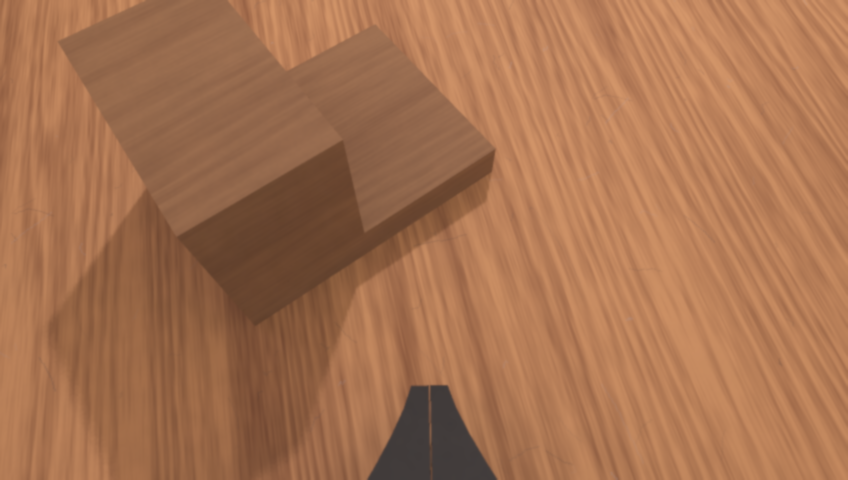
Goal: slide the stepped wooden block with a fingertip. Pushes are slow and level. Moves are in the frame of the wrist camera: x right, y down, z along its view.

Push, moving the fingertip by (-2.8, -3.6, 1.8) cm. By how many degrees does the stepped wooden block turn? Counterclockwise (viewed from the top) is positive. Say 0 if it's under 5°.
0
